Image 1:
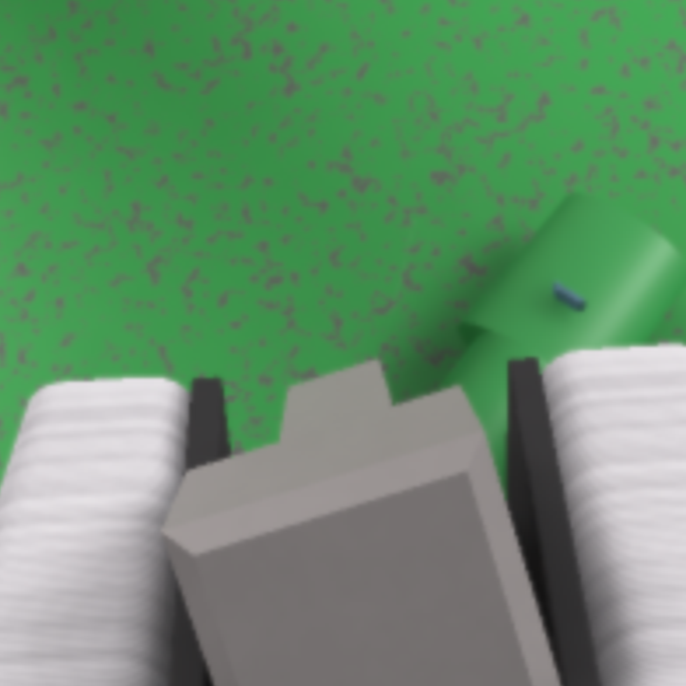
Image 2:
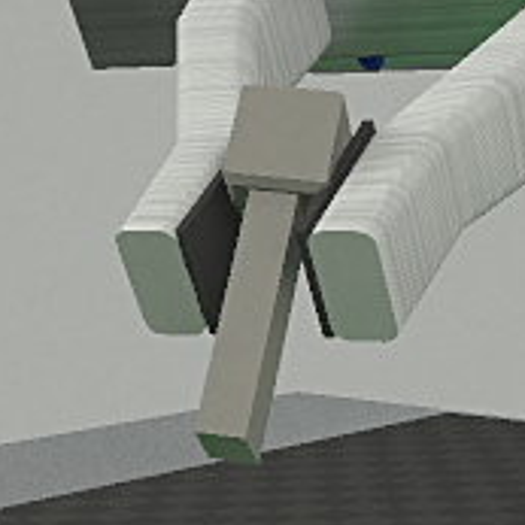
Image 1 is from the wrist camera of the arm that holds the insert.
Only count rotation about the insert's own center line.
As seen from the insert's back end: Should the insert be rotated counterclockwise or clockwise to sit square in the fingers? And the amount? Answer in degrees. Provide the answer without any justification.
Clockwise, 14°

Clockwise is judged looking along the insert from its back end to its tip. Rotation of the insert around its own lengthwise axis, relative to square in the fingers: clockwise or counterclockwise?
Counterclockwise

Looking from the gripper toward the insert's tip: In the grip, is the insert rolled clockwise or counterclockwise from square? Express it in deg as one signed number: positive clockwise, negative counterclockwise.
-14

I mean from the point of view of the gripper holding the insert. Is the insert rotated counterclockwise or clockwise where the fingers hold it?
Counterclockwise

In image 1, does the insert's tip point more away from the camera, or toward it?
Away
